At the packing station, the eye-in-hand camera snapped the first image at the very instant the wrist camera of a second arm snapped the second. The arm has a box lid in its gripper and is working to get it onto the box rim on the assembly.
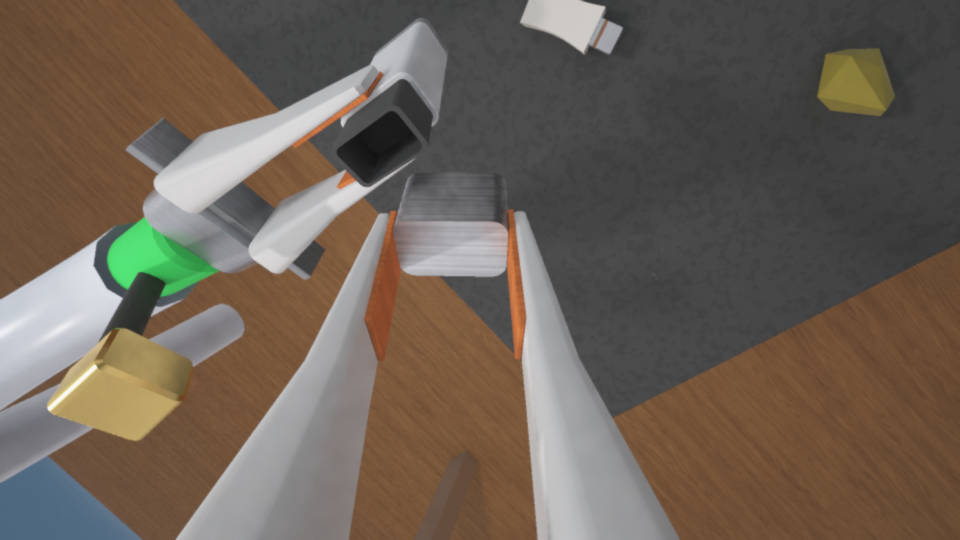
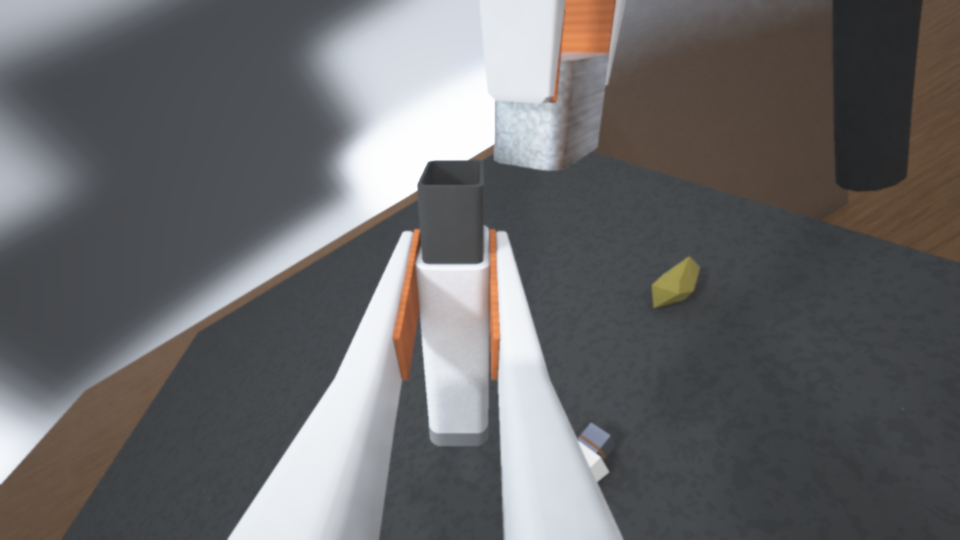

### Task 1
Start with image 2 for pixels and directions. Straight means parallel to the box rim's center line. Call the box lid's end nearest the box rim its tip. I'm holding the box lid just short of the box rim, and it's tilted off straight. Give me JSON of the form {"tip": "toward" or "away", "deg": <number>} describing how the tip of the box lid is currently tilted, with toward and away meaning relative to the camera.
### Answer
{"tip": "away", "deg": 2}

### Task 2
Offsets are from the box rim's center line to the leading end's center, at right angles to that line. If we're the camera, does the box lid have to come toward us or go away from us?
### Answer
toward us

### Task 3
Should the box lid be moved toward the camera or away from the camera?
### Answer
toward the camera

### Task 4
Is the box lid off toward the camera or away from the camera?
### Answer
away from the camera

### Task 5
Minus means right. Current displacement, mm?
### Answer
-25.9 mm

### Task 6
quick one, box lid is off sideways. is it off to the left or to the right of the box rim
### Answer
to the right

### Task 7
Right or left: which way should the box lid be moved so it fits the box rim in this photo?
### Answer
left
